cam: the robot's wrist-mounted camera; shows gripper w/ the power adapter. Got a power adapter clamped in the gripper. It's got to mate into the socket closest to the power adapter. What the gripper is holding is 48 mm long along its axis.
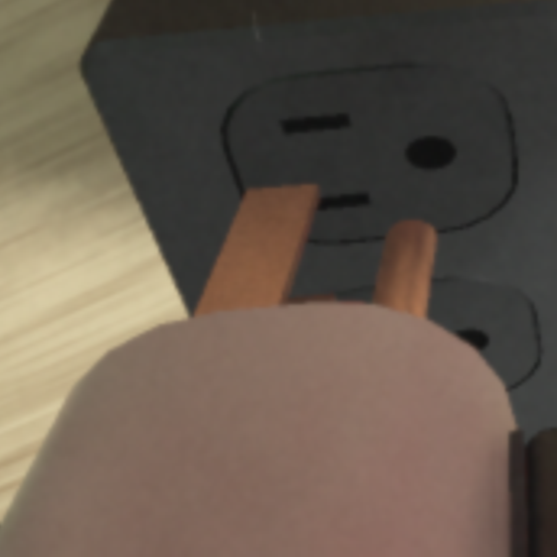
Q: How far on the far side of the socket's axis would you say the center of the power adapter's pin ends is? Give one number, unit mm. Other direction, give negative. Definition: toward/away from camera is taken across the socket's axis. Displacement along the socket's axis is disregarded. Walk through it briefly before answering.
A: Leading end at [349, 241], socket at [375, 159]
Gap along the axis ≈ 12.2 mm
Pushed straight in, it lands at [366, 135]
Its miss has a component of 22.5 px to the near side
Scale that way ≈ 6.39 px/mm
Offset = 22.5 / 6.39 = 3.5 mm
Answer: -3.5
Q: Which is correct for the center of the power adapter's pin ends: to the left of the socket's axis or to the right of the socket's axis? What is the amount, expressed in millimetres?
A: 1.3 mm left
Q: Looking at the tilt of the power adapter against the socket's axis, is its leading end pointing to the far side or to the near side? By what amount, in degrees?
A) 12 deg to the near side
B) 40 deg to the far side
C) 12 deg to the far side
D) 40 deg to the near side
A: C
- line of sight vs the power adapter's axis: 43 deg
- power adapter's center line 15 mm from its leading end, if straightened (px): [321, 410]
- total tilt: 13 deg
